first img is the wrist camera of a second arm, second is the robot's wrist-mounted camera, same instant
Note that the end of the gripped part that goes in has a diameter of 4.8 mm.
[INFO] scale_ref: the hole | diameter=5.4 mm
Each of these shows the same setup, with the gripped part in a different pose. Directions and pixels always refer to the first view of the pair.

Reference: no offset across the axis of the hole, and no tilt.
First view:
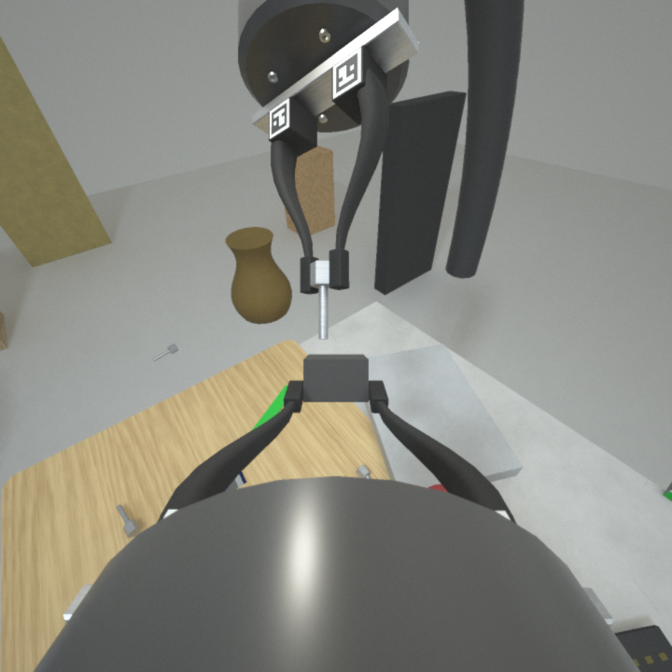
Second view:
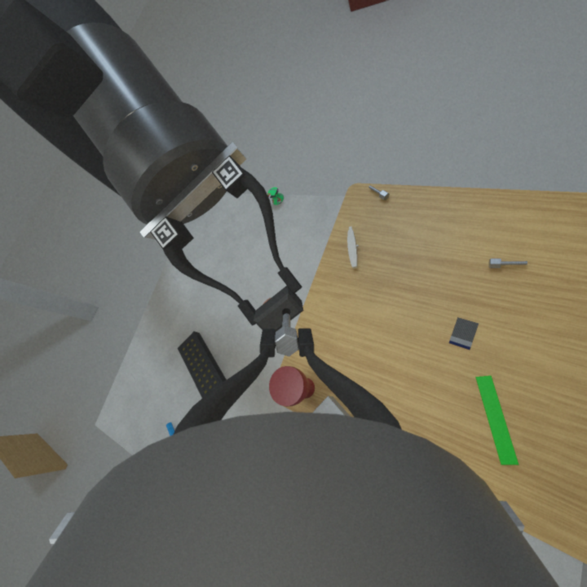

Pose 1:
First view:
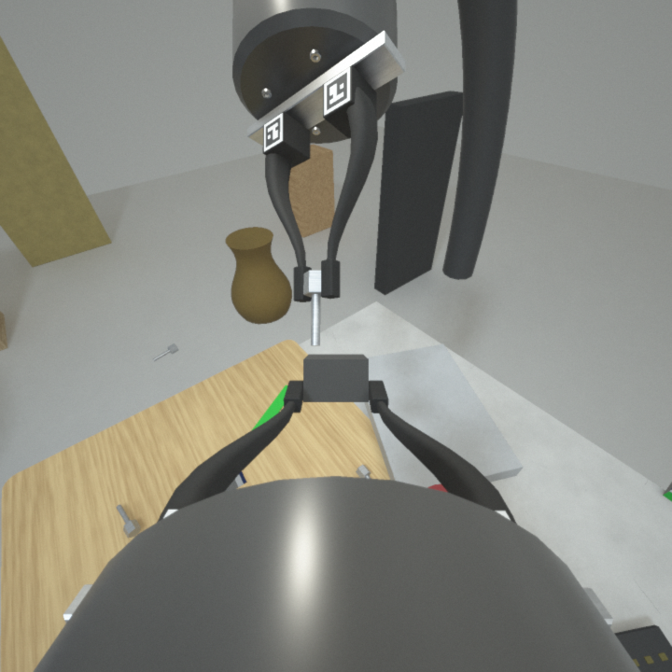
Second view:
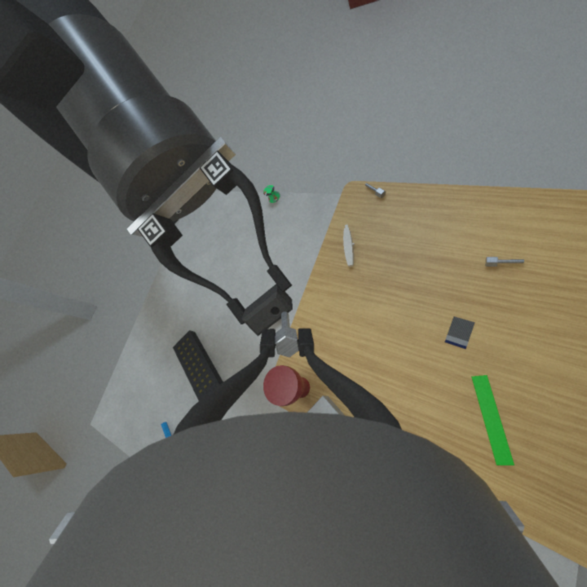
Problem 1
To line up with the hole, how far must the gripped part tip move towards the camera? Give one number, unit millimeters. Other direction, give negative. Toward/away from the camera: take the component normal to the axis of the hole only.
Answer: 4.9
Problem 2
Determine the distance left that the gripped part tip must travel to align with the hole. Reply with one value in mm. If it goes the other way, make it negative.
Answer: -4.0
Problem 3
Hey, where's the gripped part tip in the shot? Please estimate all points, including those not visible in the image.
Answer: (315, 345)
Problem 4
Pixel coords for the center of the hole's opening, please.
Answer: (323, 354)
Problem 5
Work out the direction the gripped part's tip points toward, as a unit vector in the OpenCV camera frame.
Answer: [-0.01, 1.00, -0.10]

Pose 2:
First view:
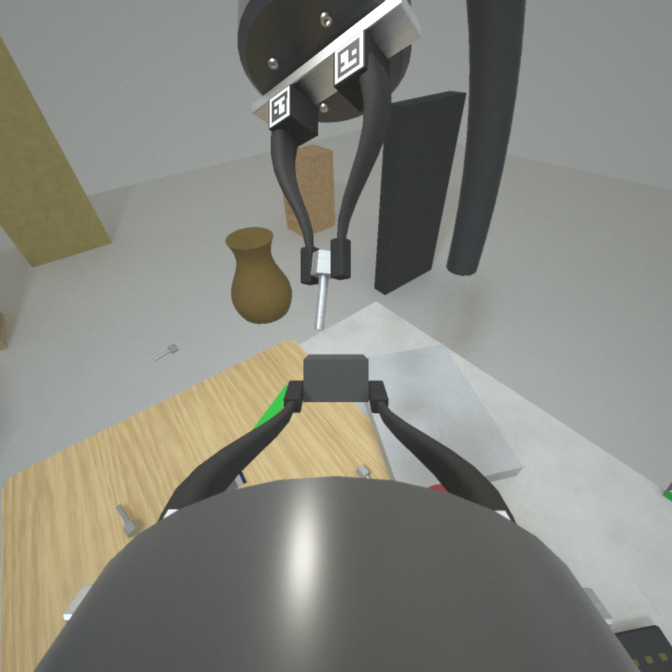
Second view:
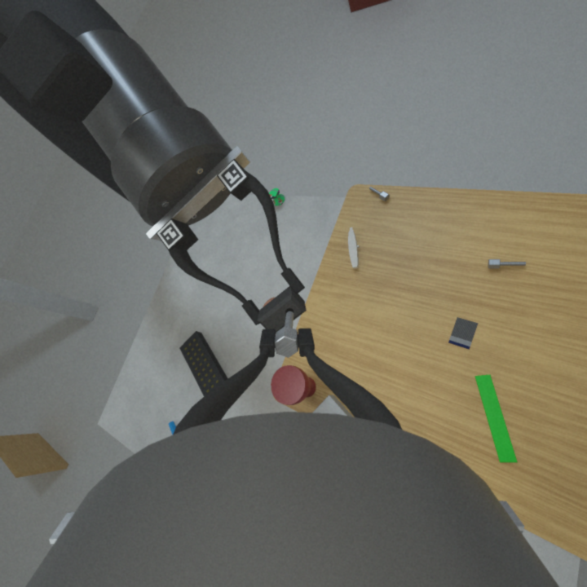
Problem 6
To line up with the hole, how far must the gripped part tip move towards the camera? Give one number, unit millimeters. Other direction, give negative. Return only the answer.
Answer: -2.4
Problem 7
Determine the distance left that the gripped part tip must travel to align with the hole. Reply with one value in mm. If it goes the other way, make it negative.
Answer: -2.2
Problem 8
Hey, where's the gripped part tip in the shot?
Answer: (319, 329)
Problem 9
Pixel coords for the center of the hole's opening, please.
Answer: (323, 354)
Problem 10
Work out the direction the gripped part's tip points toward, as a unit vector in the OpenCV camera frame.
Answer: [-0.09, 0.99, -0.04]

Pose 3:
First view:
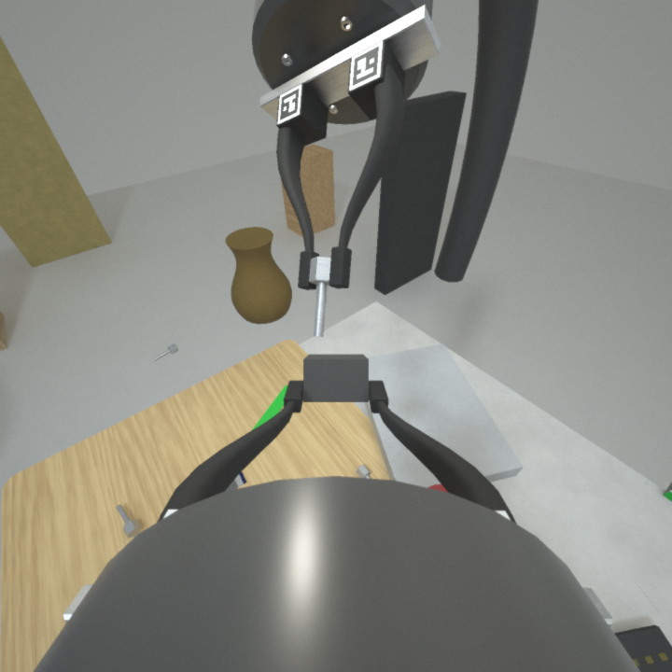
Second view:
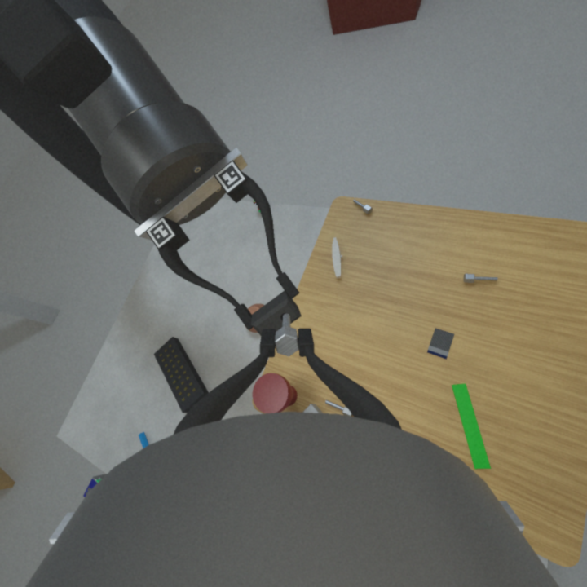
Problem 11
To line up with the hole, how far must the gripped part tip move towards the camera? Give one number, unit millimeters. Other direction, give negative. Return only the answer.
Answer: -2.6
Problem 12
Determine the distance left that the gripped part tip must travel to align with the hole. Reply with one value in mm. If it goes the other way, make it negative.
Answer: -2.5
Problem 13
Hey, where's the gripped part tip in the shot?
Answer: (318, 336)
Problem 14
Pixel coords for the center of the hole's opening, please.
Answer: (323, 354)
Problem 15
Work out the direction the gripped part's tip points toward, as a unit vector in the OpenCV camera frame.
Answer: [-0.08, 1.00, -0.01]

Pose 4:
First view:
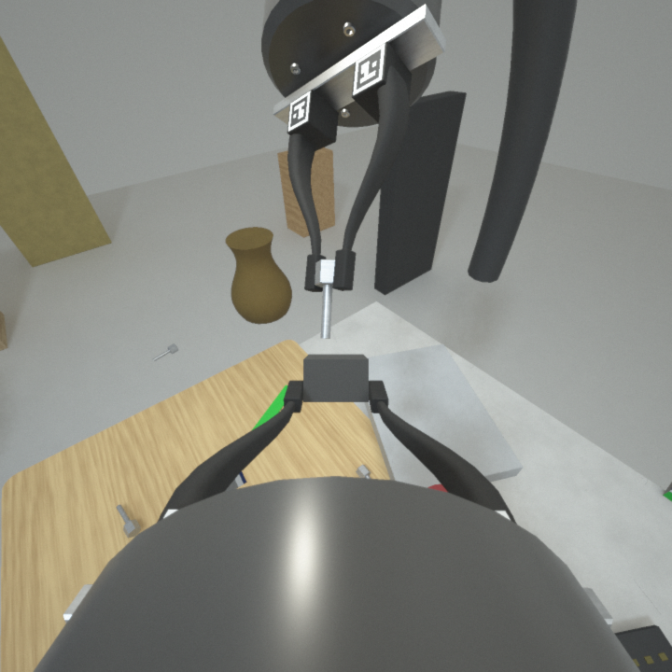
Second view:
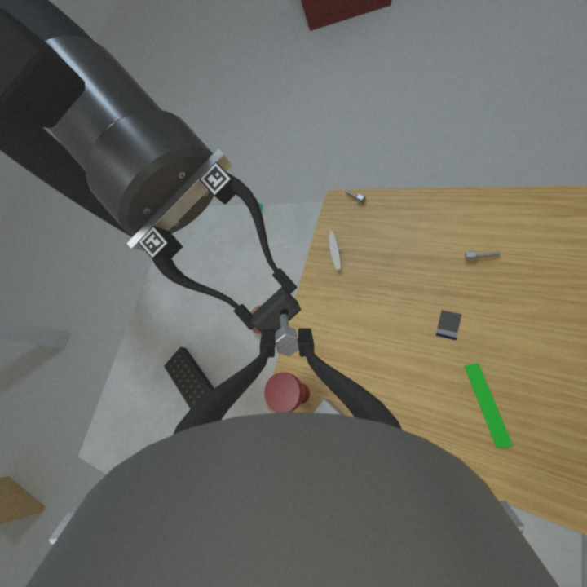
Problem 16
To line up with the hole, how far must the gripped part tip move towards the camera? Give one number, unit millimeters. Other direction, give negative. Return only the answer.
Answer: -0.9
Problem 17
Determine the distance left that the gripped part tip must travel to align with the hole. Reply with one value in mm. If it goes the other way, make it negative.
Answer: 1.0
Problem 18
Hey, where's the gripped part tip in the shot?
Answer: (325, 338)
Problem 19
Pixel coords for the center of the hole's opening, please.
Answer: (323, 354)
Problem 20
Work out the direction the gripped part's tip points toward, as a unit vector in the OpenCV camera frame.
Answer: [-0.05, 1.00, -0.04]
